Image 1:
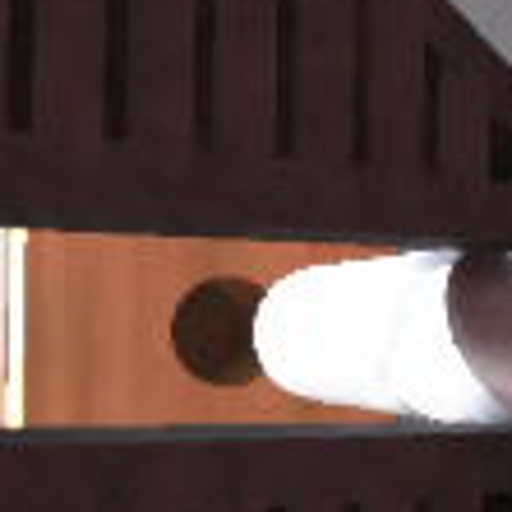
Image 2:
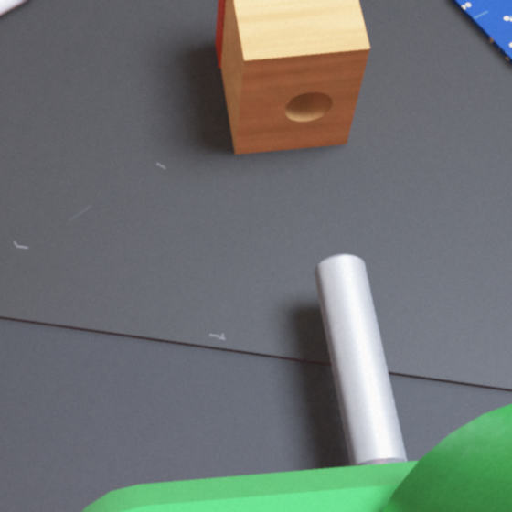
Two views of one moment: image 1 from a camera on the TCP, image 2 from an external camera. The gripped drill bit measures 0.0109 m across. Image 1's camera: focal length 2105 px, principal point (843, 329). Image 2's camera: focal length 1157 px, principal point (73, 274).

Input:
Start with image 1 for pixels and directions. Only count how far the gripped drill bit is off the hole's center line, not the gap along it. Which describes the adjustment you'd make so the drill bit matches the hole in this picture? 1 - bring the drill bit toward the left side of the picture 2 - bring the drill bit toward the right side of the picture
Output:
1
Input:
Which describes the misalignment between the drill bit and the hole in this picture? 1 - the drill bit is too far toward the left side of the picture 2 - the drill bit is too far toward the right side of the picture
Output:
2
